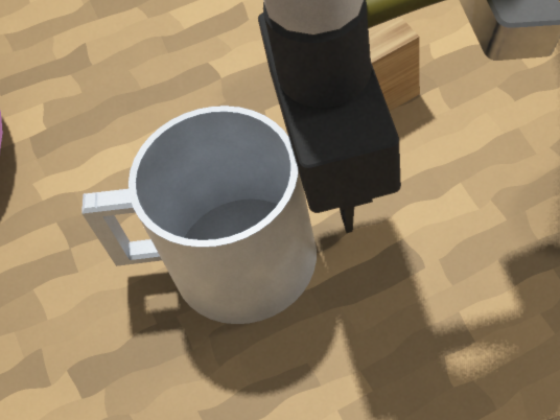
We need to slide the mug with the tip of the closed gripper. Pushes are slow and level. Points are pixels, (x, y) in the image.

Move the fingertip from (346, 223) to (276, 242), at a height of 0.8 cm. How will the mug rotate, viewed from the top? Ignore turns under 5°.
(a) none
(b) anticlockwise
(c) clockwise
a
